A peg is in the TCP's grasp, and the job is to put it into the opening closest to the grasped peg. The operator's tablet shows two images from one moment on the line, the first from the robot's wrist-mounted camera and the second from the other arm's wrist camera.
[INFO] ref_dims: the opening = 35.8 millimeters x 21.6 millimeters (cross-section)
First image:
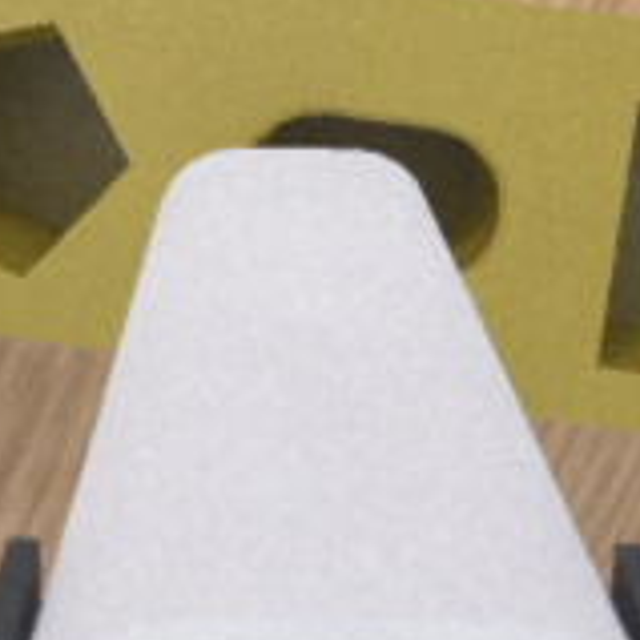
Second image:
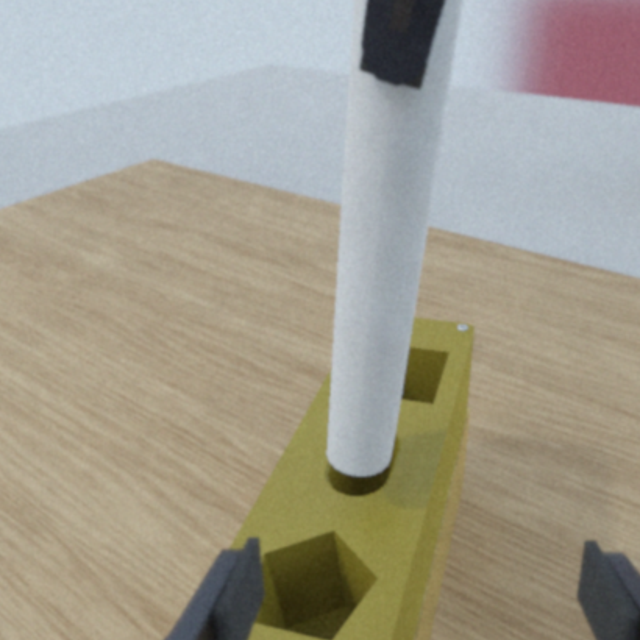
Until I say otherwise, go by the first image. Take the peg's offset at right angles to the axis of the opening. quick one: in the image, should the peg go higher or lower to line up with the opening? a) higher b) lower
a

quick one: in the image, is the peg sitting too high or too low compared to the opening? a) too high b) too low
b

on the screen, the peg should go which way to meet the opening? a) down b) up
b

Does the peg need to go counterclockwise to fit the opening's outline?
No

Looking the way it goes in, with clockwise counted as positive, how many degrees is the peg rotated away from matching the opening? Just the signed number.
-7

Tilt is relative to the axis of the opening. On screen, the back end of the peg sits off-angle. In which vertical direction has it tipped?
Down

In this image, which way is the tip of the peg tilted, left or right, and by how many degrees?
Left, 4 degrees

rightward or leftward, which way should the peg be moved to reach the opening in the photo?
rightward

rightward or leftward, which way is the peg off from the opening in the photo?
leftward
